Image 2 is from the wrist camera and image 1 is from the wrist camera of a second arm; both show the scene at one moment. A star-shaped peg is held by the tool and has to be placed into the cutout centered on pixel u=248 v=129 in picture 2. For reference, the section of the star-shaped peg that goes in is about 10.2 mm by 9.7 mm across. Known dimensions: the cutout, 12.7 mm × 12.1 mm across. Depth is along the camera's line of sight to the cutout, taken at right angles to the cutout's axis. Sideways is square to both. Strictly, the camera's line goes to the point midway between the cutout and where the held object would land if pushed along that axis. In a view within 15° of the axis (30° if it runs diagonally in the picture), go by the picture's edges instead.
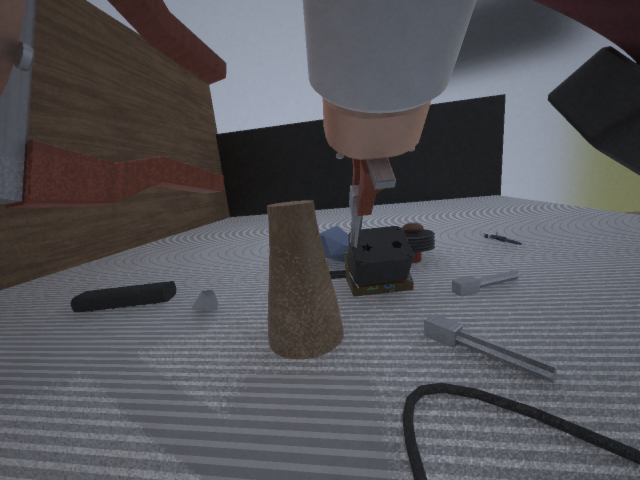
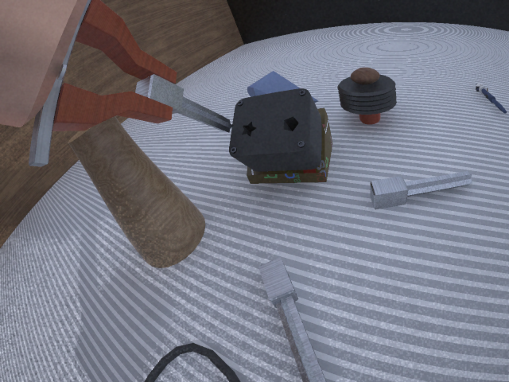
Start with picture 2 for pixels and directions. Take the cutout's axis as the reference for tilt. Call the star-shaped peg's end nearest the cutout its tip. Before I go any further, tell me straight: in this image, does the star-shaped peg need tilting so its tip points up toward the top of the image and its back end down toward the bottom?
No

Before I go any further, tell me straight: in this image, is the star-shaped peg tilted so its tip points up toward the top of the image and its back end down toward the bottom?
Yes

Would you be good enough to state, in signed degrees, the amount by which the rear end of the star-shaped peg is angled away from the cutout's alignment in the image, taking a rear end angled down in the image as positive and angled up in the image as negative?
+8°

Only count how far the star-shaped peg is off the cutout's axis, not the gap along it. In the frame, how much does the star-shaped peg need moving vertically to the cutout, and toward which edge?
8.4 mm, toward the top edge

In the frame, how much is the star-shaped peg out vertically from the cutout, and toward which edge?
8.4 mm, toward the bottom edge

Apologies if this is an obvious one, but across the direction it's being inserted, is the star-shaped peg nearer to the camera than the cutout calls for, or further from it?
further
